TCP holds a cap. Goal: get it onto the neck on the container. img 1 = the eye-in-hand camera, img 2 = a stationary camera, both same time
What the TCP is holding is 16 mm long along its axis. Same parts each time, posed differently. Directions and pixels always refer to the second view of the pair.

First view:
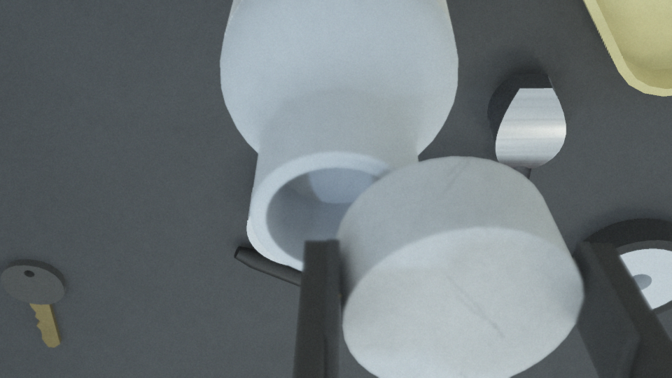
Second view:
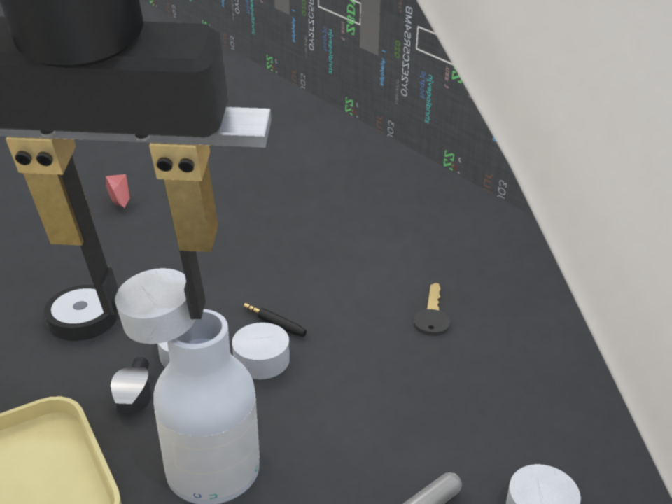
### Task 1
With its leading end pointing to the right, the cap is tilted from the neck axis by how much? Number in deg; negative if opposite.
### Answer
5
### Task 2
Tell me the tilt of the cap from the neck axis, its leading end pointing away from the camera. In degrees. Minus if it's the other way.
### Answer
2
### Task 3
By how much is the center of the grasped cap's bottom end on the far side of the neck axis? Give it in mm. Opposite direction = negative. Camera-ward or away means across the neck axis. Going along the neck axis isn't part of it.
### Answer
5.9
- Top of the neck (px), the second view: [196, 327]
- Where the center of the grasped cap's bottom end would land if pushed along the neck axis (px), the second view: [161, 324]

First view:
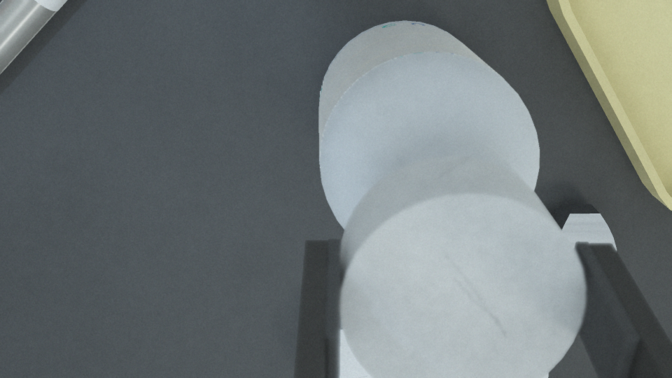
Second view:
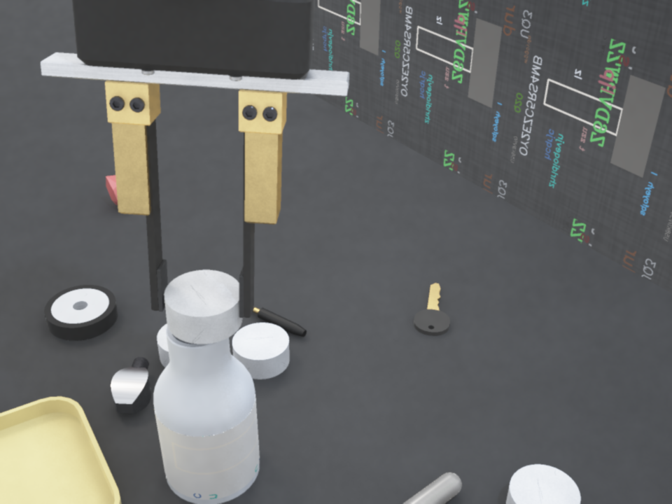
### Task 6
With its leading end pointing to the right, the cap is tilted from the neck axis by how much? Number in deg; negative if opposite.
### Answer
-2
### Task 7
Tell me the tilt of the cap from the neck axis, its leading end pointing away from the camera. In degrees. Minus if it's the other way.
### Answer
1
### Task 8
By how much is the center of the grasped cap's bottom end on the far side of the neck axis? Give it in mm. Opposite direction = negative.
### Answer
-2.6
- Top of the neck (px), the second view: [196, 327]
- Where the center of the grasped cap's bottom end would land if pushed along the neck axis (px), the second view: [206, 329]

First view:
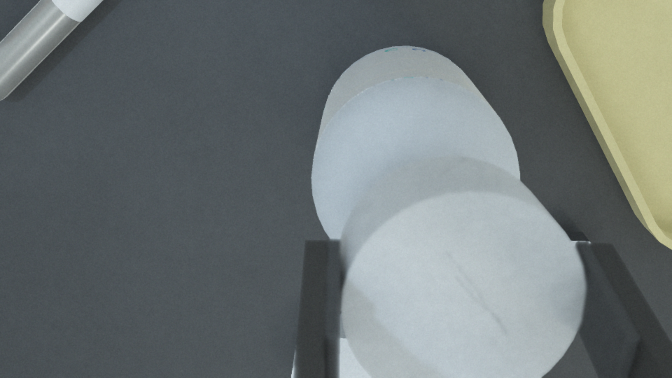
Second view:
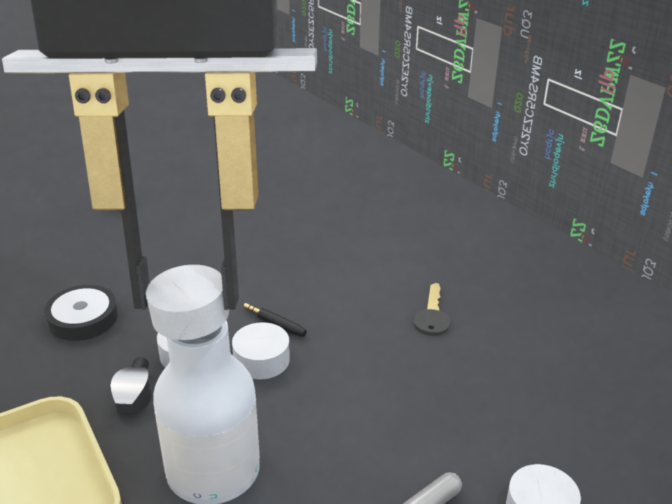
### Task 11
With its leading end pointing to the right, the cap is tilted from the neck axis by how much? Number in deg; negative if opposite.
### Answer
3
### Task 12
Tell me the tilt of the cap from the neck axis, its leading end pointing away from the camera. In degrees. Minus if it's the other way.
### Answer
-1
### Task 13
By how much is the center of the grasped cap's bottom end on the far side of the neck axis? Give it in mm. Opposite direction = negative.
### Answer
-6.6
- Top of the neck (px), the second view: [196, 327]
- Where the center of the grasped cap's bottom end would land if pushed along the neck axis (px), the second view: [193, 337]

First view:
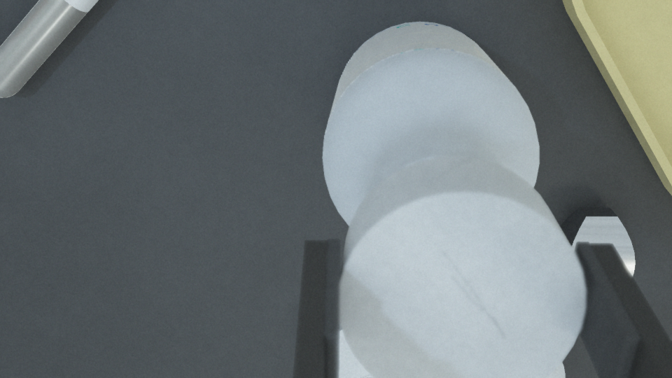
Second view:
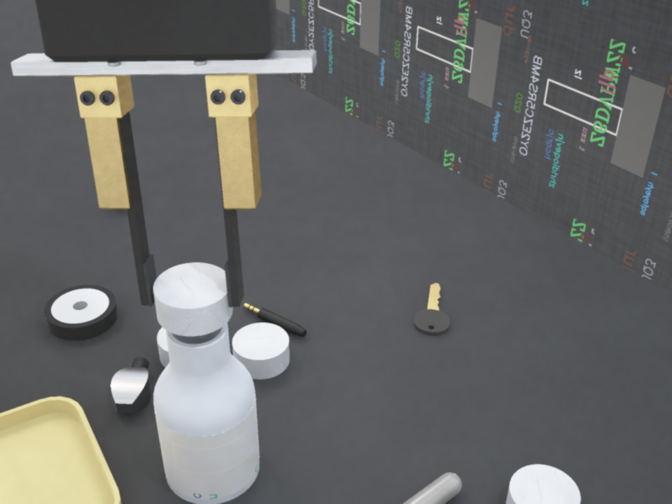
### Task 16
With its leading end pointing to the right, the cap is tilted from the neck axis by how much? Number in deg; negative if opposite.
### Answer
-1
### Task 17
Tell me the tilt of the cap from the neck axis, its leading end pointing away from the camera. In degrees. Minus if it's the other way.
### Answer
0
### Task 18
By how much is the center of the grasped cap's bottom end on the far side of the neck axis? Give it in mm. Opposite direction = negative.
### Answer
-0.1
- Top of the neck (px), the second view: [196, 327]
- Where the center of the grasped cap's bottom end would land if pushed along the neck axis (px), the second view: [196, 327]

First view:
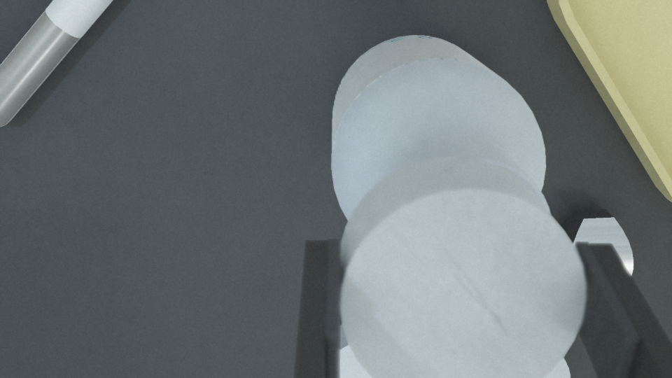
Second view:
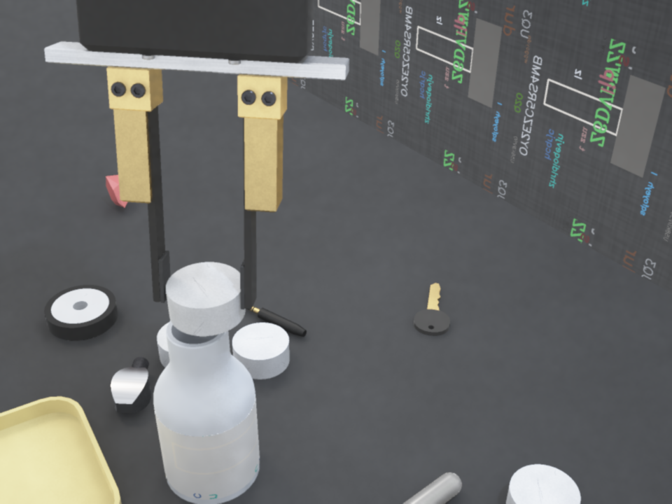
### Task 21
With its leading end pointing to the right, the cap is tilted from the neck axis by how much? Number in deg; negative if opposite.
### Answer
0
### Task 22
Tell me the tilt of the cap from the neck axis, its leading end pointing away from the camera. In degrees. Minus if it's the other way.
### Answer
0
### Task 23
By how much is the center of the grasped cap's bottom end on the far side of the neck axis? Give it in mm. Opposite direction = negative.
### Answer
-2.6
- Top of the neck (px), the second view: [196, 327]
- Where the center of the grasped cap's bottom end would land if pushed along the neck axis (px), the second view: [209, 329]

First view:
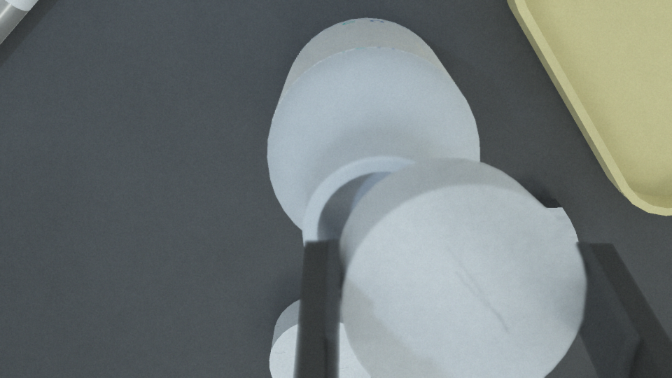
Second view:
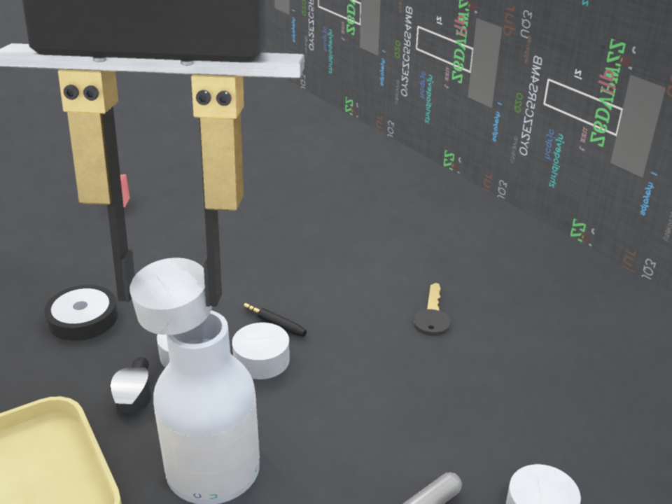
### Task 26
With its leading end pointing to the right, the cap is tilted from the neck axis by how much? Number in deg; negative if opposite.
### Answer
4
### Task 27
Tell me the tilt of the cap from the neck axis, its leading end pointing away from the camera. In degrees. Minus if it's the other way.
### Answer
4
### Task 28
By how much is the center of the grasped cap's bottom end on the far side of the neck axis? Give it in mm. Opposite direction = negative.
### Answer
2.3
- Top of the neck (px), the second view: [196, 327]
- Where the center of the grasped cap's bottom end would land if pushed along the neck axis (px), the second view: [177, 327]
